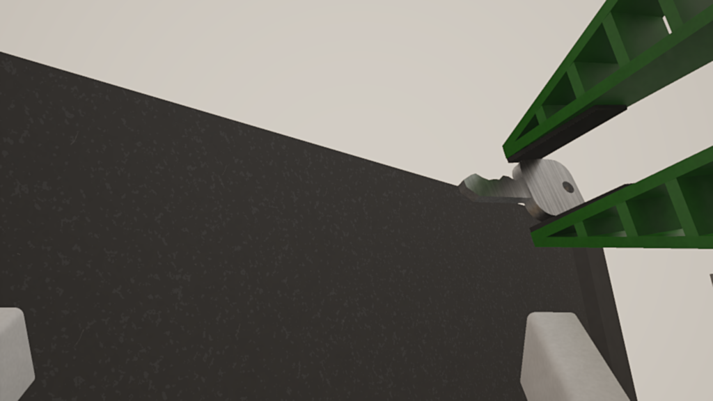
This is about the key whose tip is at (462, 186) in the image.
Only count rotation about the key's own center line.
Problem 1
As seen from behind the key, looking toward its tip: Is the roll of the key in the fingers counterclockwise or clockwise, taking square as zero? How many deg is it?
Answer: 13.2° clockwise
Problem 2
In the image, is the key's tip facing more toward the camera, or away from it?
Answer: toward
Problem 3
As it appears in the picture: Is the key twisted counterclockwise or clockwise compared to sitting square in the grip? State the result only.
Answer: counterclockwise
